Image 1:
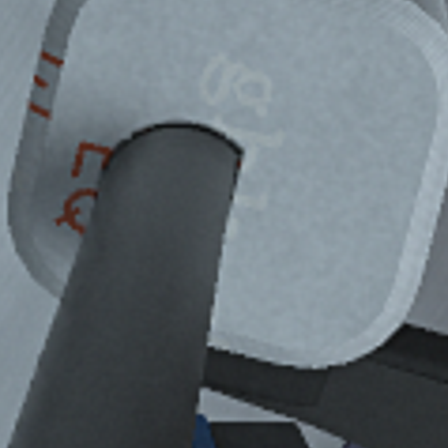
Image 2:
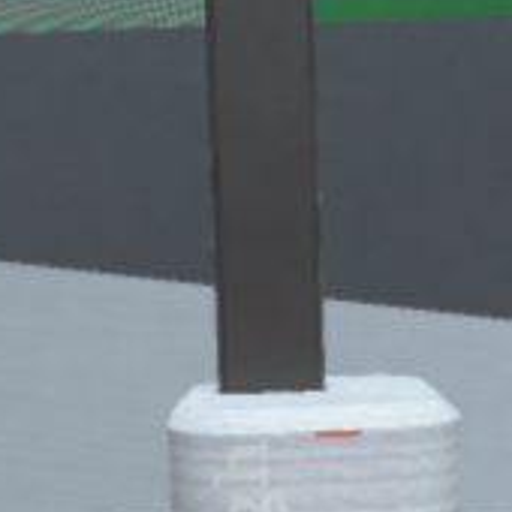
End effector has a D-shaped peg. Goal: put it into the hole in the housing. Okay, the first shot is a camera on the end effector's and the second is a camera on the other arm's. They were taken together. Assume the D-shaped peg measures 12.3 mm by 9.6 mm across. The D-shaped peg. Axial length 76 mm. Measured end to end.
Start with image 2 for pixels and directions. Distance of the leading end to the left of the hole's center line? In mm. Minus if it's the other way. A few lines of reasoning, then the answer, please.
Leading end at [271, 387], hole at [273, 389]
Gap along the axis ≈ 0.2 mm
Pushed straight in, it lands at [272, 389]
Its miss has a component of 1.5 px to the left
Scale that way ≈ 8.77 px/mm
Offset = 1.5 / 8.77 = 0.2 mm
So: 0.2
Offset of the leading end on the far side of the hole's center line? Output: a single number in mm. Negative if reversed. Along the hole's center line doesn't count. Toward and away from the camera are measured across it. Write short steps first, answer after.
Image 2: leading end at [271, 387], hole at [273, 389]
Image 1: leading end at [177, 203], hole at [179, 201]
Let g be the gap along the axis, d the offset away from image 2's camera, and s the offset to the right in image 2
s ≈ -0.2 mm
In image 2 it looks 0.2 mm out along the axis: 0.99 g + 0.11 d = 0.2
In image 1 it looks -0.1 mm across the axis (right is positive): -1.0 d + 0.03 s = -0.1
Solving: g = 0.2 mm, d = 0.1 mm
So: 0.1
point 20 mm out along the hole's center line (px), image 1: [163, 272]
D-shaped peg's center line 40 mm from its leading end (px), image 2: [260, 34]
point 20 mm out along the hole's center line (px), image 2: [267, 213]
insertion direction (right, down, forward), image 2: [0.03, 1.00, 0.07]
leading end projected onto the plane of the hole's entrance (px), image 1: [178, 203]
